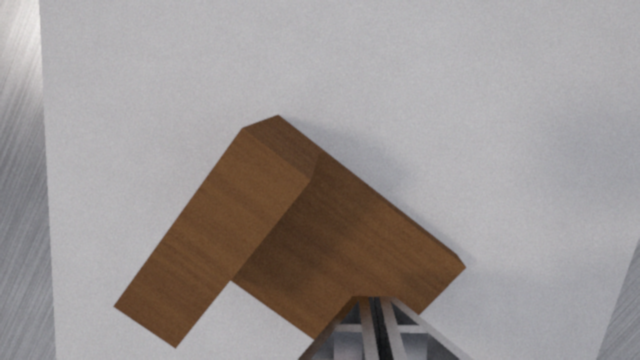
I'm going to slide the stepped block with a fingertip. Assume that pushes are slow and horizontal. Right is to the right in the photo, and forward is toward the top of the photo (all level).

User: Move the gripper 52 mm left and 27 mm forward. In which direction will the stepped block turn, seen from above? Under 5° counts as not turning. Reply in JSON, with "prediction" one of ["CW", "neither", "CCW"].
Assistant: {"prediction": "neither"}

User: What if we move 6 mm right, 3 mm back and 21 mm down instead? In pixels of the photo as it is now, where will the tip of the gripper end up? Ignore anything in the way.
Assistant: (384, 286)

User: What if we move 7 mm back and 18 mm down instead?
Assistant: (367, 299)

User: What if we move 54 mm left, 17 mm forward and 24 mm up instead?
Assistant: (149, 301)

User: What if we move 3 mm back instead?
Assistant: (372, 322)
